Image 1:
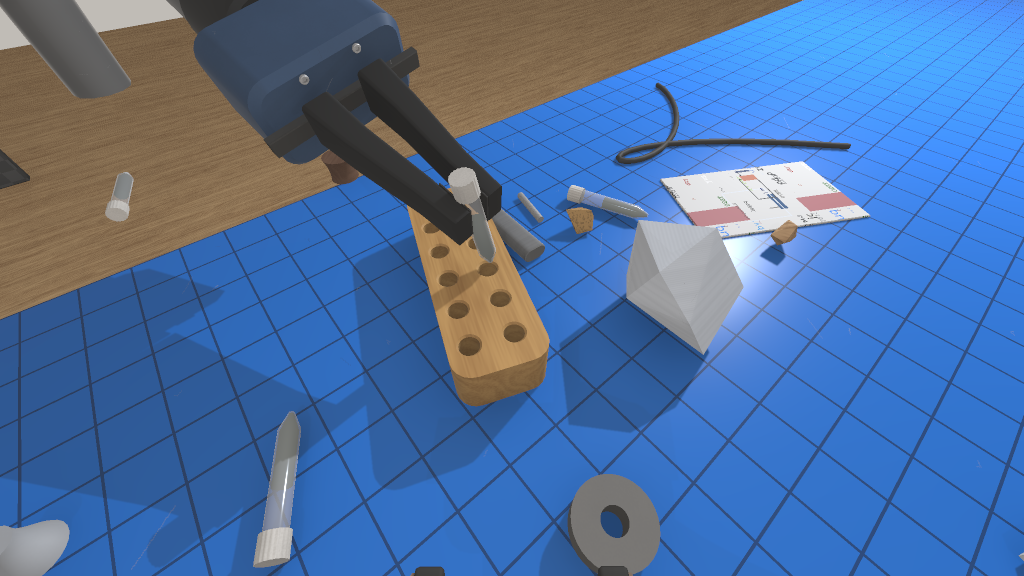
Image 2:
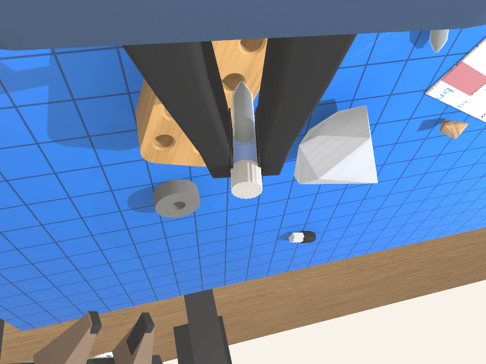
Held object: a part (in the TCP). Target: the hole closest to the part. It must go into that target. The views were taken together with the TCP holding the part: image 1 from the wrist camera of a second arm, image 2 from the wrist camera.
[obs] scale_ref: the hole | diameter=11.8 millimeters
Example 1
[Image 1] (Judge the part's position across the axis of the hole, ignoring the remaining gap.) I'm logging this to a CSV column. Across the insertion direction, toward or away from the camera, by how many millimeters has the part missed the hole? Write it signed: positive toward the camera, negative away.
-3.8
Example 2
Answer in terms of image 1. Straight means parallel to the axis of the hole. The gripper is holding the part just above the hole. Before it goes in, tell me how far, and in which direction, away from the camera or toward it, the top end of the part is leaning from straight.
8 degrees, toward the camera
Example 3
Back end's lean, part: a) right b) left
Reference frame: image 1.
b
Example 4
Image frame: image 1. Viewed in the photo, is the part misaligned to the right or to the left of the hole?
Right
